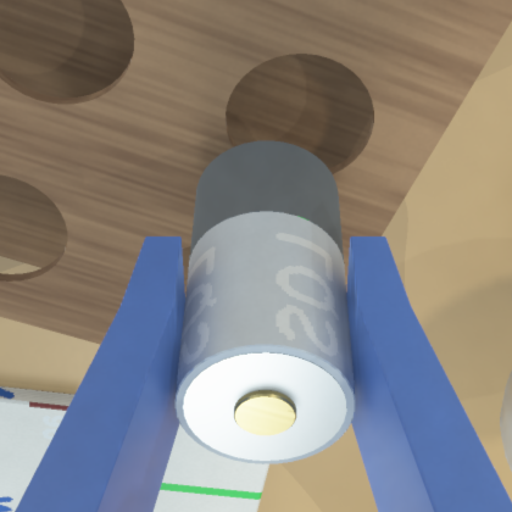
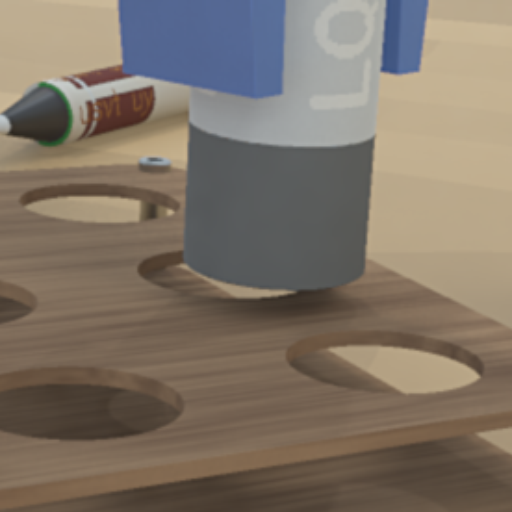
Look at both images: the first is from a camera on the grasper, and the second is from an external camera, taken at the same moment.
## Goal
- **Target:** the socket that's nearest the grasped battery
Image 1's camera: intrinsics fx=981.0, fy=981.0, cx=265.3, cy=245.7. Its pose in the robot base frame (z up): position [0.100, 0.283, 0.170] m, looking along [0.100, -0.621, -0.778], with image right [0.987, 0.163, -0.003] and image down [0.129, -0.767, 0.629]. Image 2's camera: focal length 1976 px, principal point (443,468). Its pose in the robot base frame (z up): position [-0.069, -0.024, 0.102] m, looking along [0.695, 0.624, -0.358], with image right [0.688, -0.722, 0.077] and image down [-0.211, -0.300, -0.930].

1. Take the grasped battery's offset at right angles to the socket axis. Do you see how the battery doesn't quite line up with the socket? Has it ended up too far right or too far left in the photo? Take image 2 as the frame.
It's ended up too far right.
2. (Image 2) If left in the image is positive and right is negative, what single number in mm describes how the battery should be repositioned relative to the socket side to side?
+7 mm
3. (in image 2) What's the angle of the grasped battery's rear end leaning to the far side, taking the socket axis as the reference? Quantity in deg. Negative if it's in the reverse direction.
-0.8
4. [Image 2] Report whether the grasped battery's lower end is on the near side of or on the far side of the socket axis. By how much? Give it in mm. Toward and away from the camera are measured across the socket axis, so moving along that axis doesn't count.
13 mm to the near side
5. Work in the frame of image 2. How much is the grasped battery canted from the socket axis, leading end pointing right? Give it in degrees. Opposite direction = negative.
-0.7
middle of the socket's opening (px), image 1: (299,120)
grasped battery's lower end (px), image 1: (267,198)
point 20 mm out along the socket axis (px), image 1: (302,186)
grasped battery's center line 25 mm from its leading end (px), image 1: (266,291)
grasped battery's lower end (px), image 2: (274,265)
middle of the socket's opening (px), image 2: (226,272)
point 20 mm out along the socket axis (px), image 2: (231,140)
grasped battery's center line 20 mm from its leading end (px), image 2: (282,127)
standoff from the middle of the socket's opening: 5 mm
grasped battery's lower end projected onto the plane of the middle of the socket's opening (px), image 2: (272,299)
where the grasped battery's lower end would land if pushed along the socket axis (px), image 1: (267,182)
